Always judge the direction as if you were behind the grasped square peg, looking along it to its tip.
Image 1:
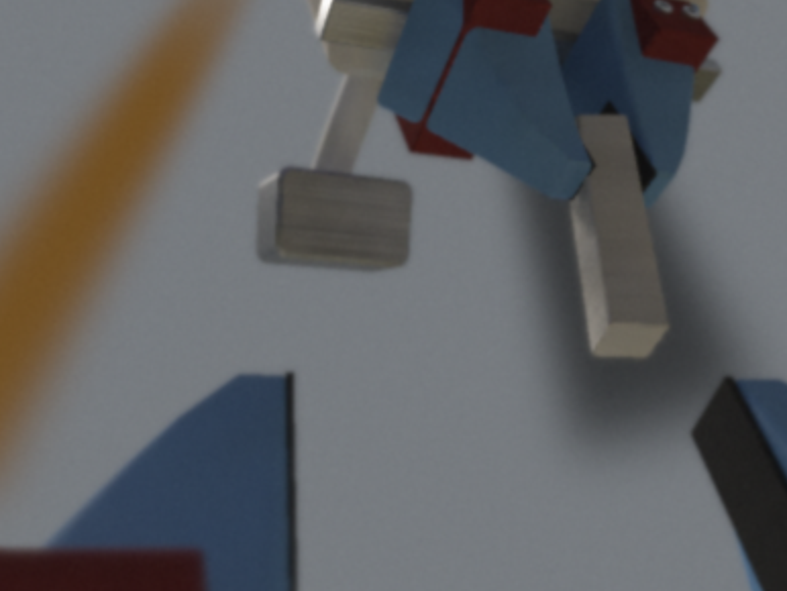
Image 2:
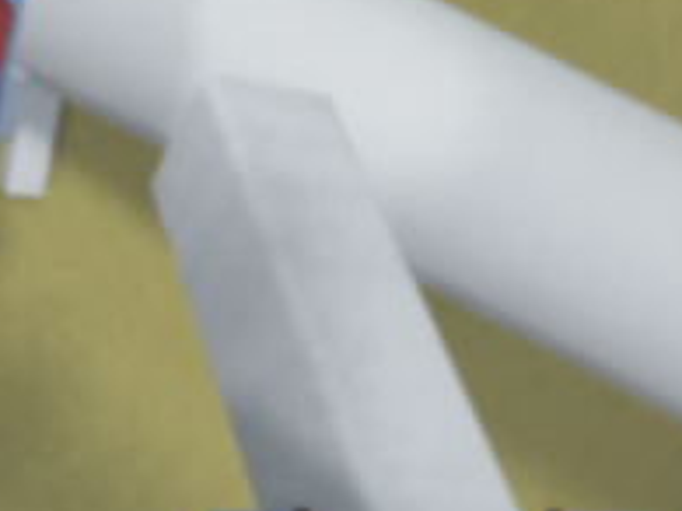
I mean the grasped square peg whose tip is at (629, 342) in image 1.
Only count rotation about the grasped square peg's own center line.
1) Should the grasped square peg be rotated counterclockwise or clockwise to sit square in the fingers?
Counterclockwise
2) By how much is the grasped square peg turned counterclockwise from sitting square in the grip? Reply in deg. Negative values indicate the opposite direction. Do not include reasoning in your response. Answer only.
-18
